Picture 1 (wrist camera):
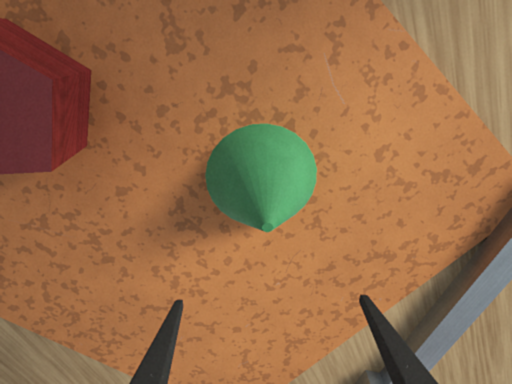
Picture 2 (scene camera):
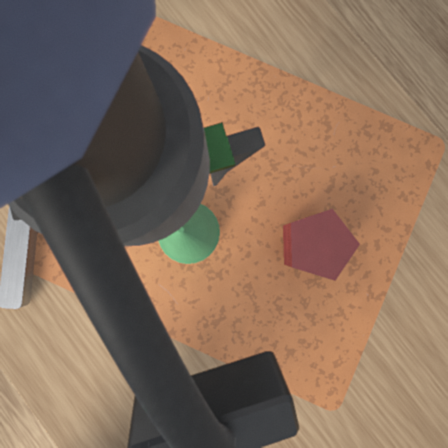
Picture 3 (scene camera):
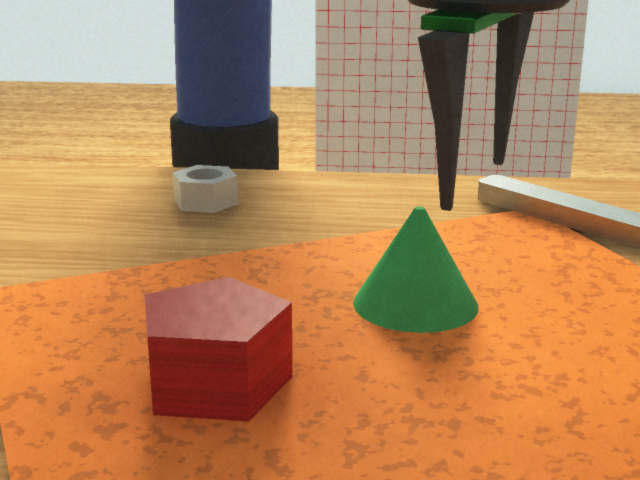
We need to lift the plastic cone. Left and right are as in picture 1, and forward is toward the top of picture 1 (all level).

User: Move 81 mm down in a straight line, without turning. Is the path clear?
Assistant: No.
